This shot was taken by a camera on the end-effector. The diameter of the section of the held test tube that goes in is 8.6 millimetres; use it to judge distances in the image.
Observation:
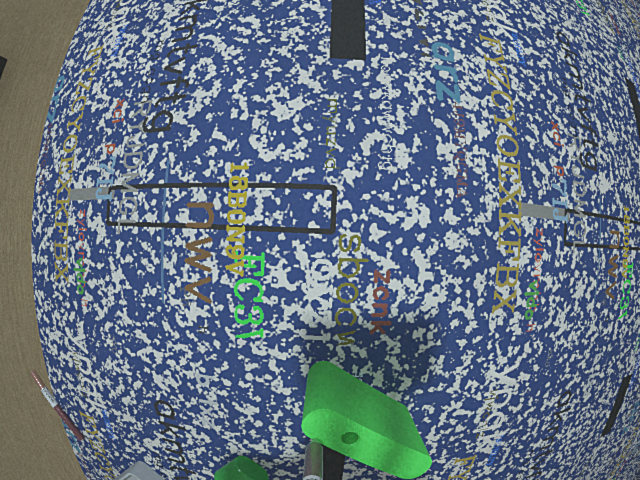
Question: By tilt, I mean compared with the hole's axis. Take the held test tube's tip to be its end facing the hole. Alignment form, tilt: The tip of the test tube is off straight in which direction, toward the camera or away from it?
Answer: The tip is off straight by 7.1° away from the camera.
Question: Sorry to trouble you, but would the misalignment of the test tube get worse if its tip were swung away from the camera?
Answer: Yes
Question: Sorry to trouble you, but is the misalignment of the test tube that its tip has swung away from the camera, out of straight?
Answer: Yes
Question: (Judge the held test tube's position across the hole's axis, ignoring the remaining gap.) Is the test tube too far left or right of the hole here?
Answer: left
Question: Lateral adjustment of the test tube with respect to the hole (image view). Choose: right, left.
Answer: Right
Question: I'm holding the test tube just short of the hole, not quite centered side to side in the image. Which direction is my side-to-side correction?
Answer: Rightward.
